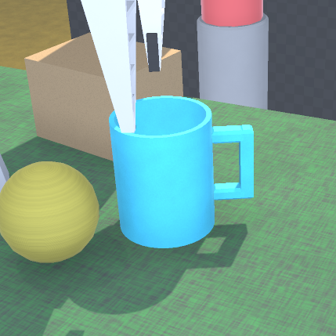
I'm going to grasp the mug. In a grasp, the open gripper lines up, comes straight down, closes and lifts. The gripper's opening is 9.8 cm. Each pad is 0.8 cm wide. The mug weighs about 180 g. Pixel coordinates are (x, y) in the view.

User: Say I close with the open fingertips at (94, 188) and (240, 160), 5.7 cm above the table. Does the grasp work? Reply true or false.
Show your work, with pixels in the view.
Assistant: Way in: clear.
The fingers overlap it by 2.6 cm from their tips.
They meet a corner or a slope.
That's too steep for friction to hold.
Answer: false
